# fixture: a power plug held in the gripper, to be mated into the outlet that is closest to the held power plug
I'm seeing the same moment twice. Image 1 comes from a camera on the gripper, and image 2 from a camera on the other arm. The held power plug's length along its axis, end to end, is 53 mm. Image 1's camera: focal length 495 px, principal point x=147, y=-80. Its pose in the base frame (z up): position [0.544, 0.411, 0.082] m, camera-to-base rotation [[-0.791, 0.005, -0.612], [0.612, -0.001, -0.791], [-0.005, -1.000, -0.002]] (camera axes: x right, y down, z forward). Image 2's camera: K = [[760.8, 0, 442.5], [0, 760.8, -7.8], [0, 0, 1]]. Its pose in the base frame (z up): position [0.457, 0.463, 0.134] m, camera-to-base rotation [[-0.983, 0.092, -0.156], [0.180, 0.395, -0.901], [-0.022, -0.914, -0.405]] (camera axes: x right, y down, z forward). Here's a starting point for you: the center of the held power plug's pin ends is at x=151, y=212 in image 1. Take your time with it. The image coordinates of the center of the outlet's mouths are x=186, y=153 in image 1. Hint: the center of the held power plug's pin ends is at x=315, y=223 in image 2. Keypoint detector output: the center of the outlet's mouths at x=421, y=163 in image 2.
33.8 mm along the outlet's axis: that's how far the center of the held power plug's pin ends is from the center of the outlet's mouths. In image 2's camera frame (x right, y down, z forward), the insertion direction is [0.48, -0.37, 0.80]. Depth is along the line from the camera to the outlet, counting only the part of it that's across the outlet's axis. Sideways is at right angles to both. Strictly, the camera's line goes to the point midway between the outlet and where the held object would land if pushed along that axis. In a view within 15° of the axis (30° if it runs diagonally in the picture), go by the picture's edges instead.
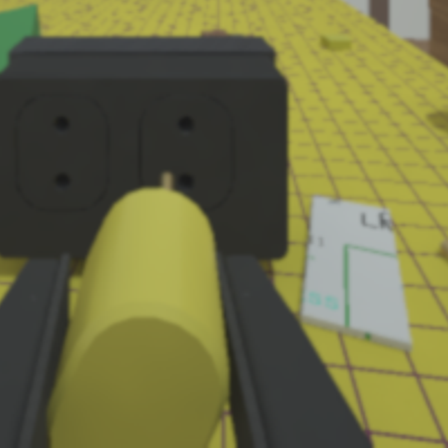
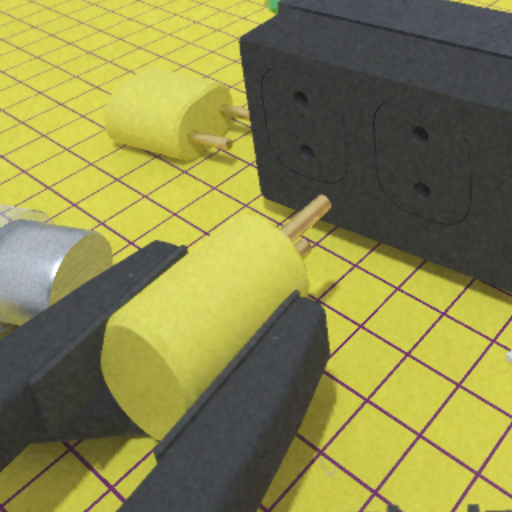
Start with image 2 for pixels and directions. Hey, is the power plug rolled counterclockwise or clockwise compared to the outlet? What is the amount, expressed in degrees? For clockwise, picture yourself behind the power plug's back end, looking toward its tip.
24.8° clockwise
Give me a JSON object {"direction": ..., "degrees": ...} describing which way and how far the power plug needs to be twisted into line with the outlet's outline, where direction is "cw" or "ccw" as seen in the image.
{"direction": "ccw", "degrees": 24.8}
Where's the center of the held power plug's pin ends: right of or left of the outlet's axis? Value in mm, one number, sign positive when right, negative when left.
-9
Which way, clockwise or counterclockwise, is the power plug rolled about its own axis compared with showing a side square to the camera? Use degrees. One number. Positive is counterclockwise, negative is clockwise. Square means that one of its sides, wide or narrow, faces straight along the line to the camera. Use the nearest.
14.7
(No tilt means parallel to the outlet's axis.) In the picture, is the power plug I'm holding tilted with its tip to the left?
No
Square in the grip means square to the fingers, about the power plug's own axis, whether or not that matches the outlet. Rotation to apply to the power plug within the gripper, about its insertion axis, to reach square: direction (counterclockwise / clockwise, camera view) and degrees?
counterclockwise, 24.8°
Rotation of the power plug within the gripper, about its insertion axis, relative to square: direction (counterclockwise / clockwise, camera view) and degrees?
clockwise, 24.8°
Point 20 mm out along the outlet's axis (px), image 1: x=190, y=186
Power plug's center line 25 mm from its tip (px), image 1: x=146, y=282
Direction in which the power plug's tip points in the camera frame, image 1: [0.06, 0.00, 1.00]
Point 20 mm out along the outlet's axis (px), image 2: x=382, y=205
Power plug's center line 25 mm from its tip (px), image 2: x=244, y=289
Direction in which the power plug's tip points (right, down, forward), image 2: [0.51, -0.36, 0.78]
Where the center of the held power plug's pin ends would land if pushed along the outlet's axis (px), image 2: x=387, y=151
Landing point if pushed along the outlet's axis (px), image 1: x=152, y=152
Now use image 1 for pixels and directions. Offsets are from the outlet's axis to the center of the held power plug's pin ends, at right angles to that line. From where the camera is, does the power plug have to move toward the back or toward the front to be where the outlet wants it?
back
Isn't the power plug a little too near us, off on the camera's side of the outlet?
Yes
